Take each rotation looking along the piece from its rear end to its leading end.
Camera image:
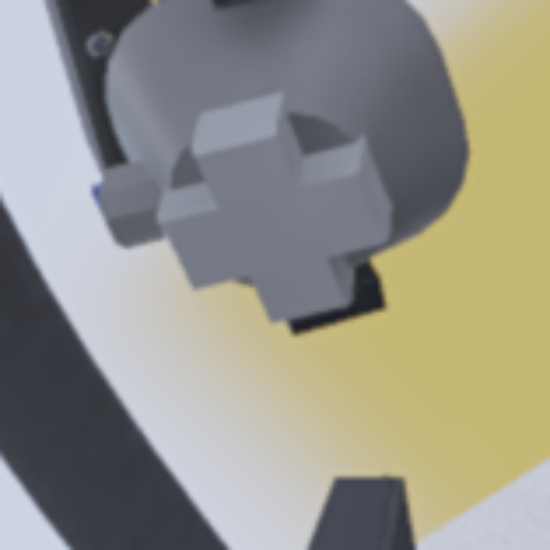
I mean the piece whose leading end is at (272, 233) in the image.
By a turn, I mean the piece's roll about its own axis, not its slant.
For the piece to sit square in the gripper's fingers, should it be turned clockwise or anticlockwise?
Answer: Anticlockwise
